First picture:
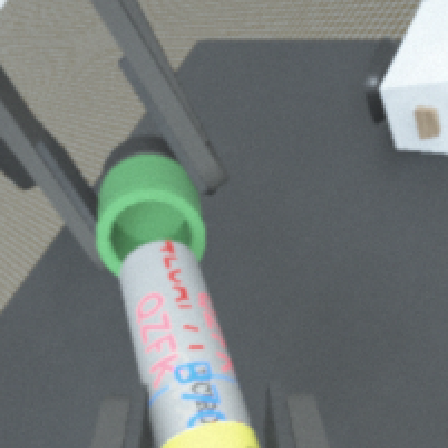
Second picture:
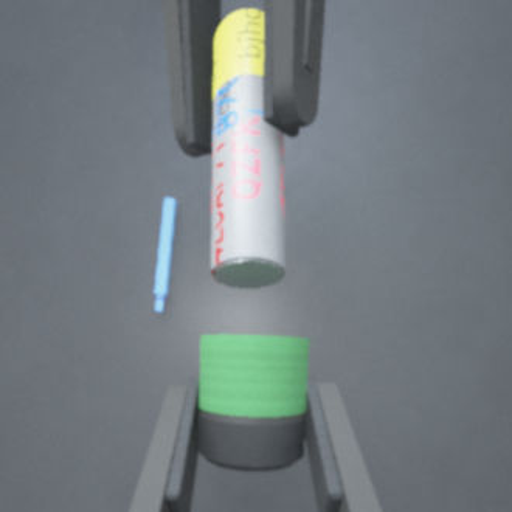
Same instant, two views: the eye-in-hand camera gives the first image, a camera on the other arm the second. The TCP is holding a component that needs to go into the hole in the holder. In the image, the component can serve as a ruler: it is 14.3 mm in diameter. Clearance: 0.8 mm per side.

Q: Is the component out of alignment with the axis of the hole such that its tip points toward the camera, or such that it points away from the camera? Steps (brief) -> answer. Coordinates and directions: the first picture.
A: If it were straight, the component would be seen about 36° from end-on
It's seen about 45° from end-on
Its rear end leans 45 - 36 = 9° away from the camera, so its tip points toward the camera
Answer: toward
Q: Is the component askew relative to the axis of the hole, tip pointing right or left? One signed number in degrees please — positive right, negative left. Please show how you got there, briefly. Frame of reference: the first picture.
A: Tip at (158, 271)
30 mm back along its center line: (197, 413)
If it were straight, that would be at (167, 400)
The difference has a component of 30.4 px right
At about 6.86 px/mm, that's 30.4 / 6.86 = 4.4 mm
Its rear end leans asin(4.4 / 30) = 8° that way, so its tip points left
Answer: -8
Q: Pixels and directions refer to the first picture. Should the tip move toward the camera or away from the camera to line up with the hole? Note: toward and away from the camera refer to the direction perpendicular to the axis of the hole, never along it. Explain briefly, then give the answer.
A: The first picture: tip at (158, 271), hole at (151, 242)
The second picture: tip at (247, 276), hole at (254, 338)
Let g be the gap along the axis, d the offset away from the first picture's camera, and s the offset to the right in the first picture
s ≈ 1.1 mm
In the first picture it looks 5.1 mm out along the axis: 0.54 g + 0.84 d - 0.01 s = 5.1
In the second picture it looks 11.8 mm out along the axis: 1.0 g - 0.03 d - 0.03 s = 11.8
Solving: g = 11.8 mm, d = -1.5 mm
Answer: away
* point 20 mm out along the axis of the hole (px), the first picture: (154, 308)
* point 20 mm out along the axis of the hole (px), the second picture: (258, 233)
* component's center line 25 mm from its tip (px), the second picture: (248, 157)
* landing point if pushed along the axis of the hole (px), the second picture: (245, 337)
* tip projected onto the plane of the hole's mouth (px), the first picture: (156, 234)
